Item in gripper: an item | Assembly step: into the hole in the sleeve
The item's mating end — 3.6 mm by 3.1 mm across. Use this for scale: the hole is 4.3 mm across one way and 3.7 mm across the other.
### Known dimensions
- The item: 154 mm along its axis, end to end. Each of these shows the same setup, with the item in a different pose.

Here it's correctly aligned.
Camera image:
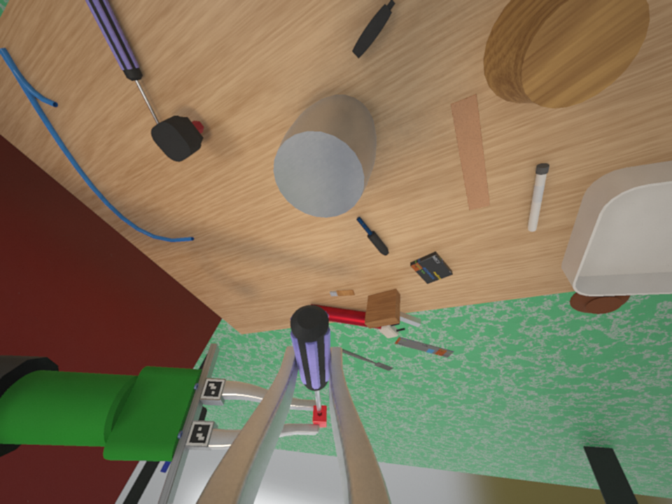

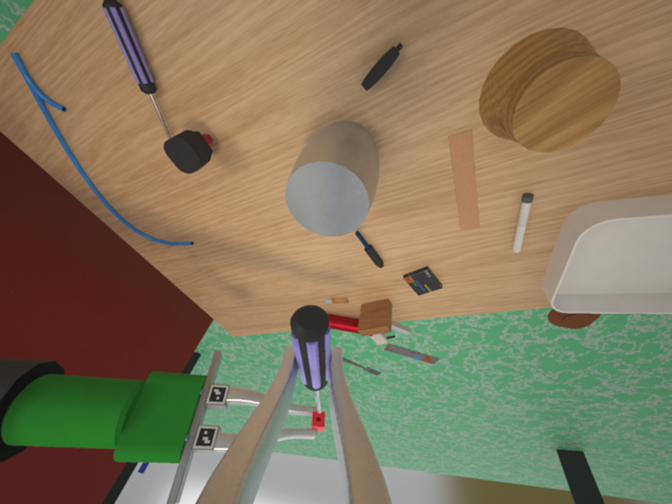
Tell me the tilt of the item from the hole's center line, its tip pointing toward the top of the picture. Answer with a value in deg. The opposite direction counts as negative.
0
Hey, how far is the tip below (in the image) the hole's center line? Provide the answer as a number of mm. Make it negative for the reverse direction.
0.0
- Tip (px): (319, 411)
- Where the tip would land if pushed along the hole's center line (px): (318, 419)
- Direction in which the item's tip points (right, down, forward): [-0.02, 0.67, 0.74]
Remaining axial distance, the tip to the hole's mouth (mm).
Hard to tell from nearly end-on: roughly 4 to 33 mm. A side view would help.

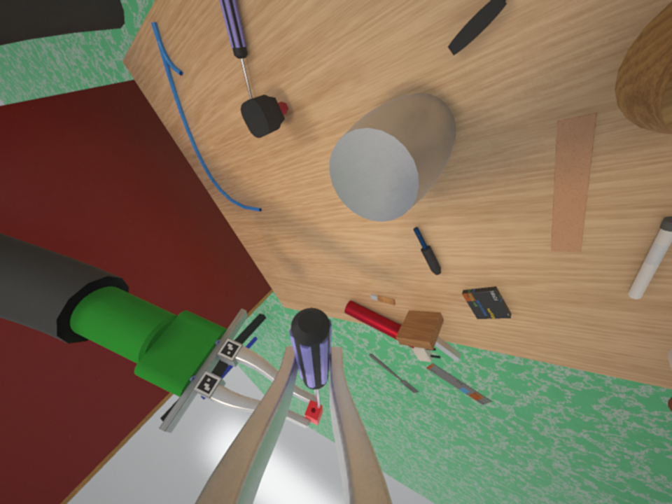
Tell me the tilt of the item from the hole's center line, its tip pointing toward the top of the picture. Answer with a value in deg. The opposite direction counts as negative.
0
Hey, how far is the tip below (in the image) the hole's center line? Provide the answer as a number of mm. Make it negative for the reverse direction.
-1.9
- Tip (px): (318, 406)
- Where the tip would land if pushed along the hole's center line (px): (318, 407)
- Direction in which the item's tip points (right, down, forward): [-0.03, 0.65, 0.76]
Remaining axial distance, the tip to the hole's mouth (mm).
Hard to tell from nearly end-on: roughly 0 to 8 mm. A side view would help.
